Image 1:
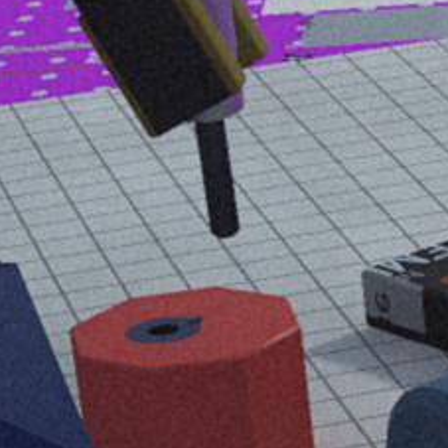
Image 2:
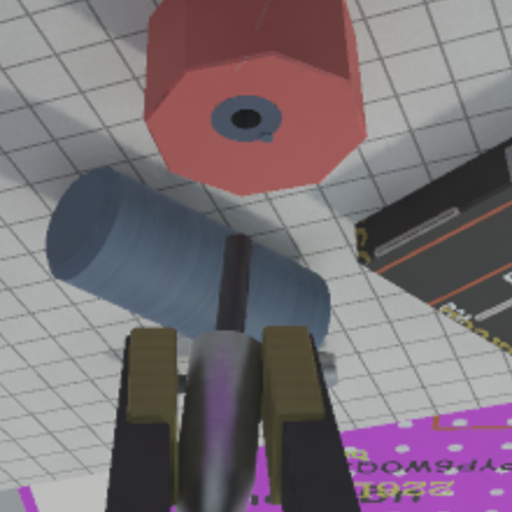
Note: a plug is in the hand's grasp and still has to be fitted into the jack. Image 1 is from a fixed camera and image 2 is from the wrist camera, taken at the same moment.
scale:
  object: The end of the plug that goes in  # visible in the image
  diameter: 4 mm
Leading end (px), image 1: (226, 234)
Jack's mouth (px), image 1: (163, 330)
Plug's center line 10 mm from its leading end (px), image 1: (215, 164)
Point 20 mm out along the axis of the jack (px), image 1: (145, 189)
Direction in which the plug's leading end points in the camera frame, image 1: [0.09, 0.86, 0.51]
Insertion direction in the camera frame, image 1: [0.07, 0.90, 0.42]
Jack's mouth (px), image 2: (246, 118)
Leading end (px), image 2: (239, 238)
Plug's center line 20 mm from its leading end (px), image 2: (226, 363)
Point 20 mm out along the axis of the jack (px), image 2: (249, 233)
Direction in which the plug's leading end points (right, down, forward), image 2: [0.10, -0.70, 0.71]
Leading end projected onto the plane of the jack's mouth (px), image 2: (238, 163)
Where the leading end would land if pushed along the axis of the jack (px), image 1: (237, 329)

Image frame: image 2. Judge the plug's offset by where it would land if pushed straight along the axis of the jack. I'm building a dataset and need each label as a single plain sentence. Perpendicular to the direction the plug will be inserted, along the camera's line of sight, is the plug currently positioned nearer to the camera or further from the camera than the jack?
It is positioned further from the camera.

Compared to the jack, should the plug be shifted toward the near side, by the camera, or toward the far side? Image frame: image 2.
Toward the near side, 10 mm.

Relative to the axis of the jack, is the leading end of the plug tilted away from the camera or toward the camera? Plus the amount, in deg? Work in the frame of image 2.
0.6° away

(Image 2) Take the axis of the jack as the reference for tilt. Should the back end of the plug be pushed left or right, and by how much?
Right, 5.7°

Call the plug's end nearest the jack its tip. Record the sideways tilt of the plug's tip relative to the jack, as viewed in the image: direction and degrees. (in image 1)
Right, 1.6°

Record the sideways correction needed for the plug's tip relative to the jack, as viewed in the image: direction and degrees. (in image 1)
Left, 1.6°

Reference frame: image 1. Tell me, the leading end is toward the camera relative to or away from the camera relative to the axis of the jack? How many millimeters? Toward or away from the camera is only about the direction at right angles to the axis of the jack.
3 mm toward

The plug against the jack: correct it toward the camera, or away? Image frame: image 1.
away

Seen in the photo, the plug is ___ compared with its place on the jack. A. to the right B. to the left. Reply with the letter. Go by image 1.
A

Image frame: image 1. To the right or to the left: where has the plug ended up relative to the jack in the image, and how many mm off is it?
To the right, 10 mm
